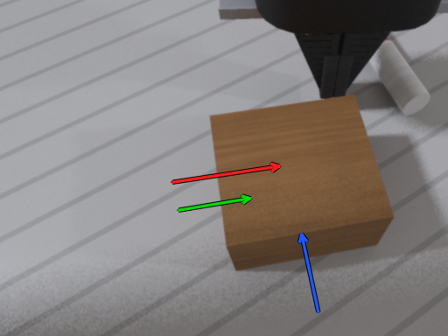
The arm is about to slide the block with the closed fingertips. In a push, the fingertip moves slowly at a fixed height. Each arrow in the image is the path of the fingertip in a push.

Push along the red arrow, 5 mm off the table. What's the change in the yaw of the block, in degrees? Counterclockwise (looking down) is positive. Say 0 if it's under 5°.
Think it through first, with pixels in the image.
The push goes from [173, 182] to [278, 166].
In the image, it goes mostly right.
The center of mass is at [295, 182]. Projected to the push's height, it's at [295, 193].
The push's line passes above the center of mass.
Pushing right, above the center of mass, turns it clockwise.
Answer: -27
